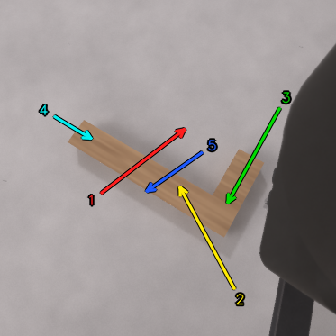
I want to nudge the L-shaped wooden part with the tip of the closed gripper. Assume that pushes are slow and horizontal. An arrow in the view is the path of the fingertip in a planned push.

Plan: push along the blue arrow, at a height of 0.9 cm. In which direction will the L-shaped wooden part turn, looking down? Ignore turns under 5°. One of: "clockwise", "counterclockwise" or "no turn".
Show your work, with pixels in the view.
The push goes from (201, 152) to (147, 190).
In the view, it goes mostly left.
The center of mass is at (171, 177).
The push's line passes through the center of mass.
Pushing left, through the center of mass, slides it with almost no turn.
Answer: no turn
